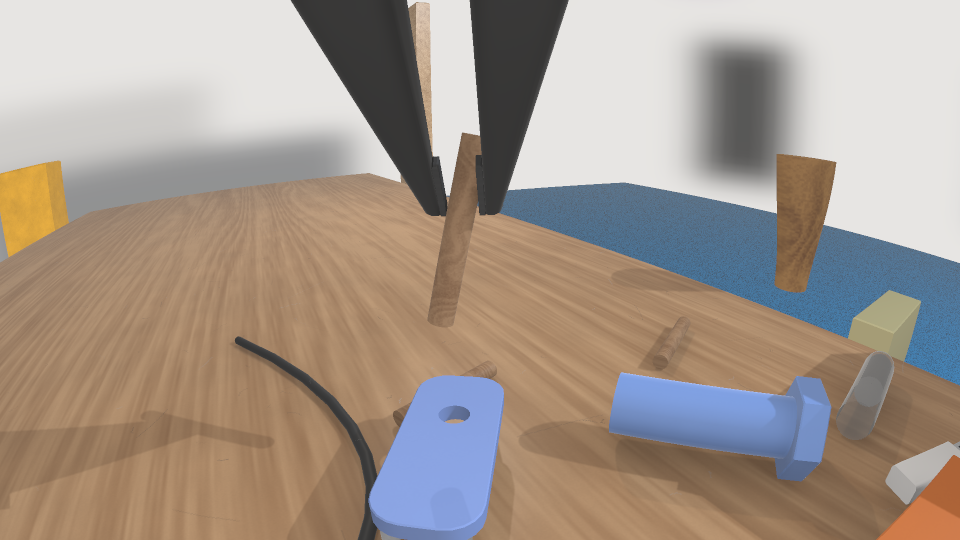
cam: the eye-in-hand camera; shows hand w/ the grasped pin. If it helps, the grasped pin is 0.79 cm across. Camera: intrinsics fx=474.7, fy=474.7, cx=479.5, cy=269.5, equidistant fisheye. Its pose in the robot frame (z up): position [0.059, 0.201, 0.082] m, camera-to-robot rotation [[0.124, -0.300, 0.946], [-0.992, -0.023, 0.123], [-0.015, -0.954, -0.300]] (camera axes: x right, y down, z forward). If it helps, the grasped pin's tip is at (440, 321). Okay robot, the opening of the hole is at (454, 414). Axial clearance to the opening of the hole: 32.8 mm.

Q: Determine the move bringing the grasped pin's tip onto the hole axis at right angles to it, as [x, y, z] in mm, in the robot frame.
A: [-0.5, -3.0, 0.0]

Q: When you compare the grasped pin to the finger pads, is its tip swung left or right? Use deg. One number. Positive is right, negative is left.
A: -13

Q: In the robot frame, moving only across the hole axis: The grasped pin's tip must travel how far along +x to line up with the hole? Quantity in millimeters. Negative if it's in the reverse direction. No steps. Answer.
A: -0.5

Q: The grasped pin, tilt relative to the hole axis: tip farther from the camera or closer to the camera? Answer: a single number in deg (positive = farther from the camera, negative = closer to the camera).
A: 1

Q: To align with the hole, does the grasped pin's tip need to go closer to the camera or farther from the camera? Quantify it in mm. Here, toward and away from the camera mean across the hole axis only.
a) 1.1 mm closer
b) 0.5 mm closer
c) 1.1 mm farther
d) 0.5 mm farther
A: a

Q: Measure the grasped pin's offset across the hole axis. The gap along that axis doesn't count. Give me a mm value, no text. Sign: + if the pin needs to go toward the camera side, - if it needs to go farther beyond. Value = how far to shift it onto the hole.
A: 1.1

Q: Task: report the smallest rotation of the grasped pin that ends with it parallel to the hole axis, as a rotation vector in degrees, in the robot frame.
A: [-12, -2, 0]

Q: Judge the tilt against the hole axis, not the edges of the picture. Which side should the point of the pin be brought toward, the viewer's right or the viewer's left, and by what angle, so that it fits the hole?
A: The viewer's right, 12°

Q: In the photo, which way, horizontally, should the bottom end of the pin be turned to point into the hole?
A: Right
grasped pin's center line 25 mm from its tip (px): (455, 240)
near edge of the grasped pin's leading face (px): (440, 327)
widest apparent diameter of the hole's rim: 32 px
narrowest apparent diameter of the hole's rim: 18 px
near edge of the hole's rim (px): (454, 423)
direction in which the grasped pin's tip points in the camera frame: [-0.20, 0.94, 0.29]
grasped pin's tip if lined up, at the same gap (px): (450, 322)
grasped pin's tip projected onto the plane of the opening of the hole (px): (445, 412)
